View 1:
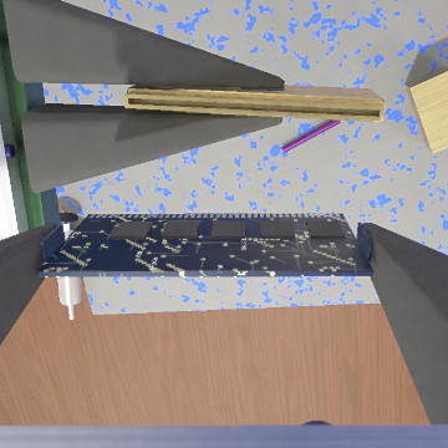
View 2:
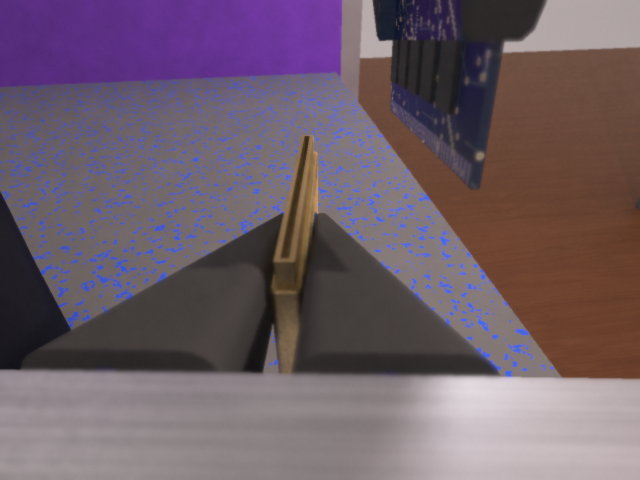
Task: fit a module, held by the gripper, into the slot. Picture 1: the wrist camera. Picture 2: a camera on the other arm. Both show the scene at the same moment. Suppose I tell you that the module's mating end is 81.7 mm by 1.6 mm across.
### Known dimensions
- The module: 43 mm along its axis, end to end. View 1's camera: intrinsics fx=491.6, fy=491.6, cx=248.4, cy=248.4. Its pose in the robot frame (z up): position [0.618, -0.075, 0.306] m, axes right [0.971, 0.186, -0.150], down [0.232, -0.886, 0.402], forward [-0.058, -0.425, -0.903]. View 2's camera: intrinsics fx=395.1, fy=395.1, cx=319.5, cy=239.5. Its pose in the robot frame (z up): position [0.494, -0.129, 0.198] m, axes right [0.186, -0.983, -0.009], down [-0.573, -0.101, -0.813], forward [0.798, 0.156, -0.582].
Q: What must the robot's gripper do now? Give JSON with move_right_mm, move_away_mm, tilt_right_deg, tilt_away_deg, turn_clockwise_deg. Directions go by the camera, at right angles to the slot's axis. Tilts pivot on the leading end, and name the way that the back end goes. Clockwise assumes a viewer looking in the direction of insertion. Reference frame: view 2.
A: {"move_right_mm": -32.8, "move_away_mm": 7.1, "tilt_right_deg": 1, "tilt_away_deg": -6, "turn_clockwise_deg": 2}
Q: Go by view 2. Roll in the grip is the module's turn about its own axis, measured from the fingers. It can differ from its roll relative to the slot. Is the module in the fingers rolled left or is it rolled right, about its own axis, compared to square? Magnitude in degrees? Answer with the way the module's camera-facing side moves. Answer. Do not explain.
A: 0 degrees
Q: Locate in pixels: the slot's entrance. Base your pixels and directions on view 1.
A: (251, 107)
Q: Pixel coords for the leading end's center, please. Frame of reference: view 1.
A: (215, 215)
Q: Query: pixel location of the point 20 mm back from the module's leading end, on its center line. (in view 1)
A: (211, 238)
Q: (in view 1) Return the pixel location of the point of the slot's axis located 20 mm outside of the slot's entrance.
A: (244, 116)
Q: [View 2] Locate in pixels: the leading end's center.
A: (418, 136)
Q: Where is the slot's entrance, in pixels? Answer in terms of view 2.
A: (299, 179)
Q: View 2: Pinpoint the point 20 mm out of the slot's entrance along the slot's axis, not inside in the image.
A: (295, 112)
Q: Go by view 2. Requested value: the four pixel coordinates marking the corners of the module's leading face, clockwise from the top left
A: (391, 111), (395, 111), (475, 185), (466, 186)
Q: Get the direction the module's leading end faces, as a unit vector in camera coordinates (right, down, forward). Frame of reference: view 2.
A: [0.02, 0.89, 0.45]
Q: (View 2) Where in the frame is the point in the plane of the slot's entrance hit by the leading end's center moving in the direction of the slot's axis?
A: (412, 192)
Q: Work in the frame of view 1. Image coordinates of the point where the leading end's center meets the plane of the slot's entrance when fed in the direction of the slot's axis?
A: (223, 200)
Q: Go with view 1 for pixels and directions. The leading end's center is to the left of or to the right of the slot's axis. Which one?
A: left
